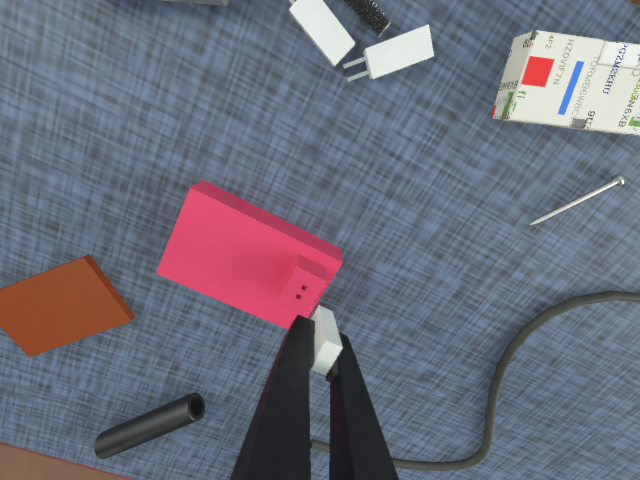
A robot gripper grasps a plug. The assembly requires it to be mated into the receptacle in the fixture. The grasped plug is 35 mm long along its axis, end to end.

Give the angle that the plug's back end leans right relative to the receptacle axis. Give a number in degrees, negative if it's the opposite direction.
4

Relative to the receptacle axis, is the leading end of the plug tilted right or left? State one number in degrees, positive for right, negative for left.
-4

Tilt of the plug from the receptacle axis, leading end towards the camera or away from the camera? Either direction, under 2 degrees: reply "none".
Away

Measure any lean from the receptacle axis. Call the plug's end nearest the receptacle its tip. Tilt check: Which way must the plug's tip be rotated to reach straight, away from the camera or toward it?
The tip must be rotated 9° toward the camera.

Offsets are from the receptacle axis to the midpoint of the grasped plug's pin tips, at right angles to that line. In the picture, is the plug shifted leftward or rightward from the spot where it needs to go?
It's shifted rightward.

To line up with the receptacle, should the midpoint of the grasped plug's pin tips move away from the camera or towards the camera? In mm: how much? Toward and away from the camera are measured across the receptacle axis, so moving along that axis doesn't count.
Towards, 4 mm

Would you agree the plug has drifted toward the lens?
No
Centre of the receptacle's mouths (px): (301, 292)
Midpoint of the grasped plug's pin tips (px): (317, 308)
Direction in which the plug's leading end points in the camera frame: [-0.09, -0.23, 0.97]
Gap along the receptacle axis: 6 mm
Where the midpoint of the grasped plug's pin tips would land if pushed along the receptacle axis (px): (316, 300)
